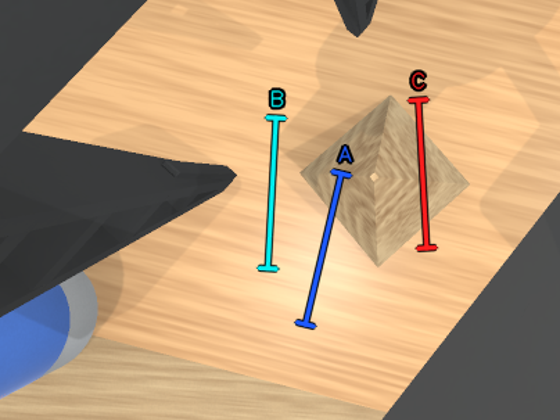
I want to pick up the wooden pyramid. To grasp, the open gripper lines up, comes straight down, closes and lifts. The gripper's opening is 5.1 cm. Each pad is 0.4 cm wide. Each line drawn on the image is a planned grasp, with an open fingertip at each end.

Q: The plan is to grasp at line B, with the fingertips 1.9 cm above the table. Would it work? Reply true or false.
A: false
